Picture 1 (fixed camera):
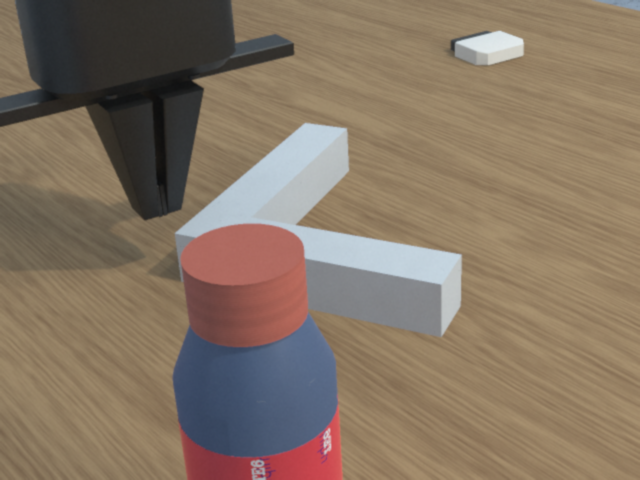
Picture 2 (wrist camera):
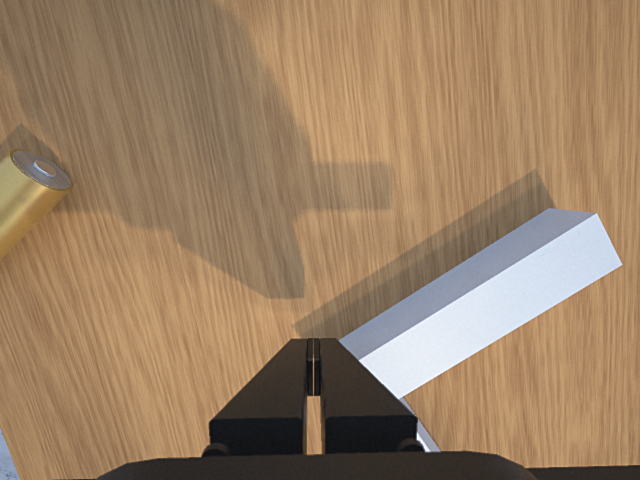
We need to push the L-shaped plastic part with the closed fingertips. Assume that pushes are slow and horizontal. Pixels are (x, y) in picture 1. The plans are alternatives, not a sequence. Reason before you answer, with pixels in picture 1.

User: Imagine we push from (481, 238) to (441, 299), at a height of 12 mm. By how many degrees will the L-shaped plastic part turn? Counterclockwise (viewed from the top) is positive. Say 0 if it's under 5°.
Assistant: Center of mass: (298, 228)
Looking along the push, its line passes 77 mm left of the center of mass.
Pushing on the left turns it clockwise.
Answer: -15

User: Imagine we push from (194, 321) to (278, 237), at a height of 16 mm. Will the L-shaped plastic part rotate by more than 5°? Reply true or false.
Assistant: Center of mass: (298, 228)
Looking along the push, its line passes 1 mm left of the center of mass.
That leaves almost no lever to turn it.
Answer: false

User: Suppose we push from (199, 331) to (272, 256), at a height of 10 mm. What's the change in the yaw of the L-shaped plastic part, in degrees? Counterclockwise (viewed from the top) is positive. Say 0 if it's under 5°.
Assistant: Center of mass: (298, 228)
Looking along the push, its line passes 1 mm left of the center of mass.
That leaves almost no lever to turn it.
Answer: 0
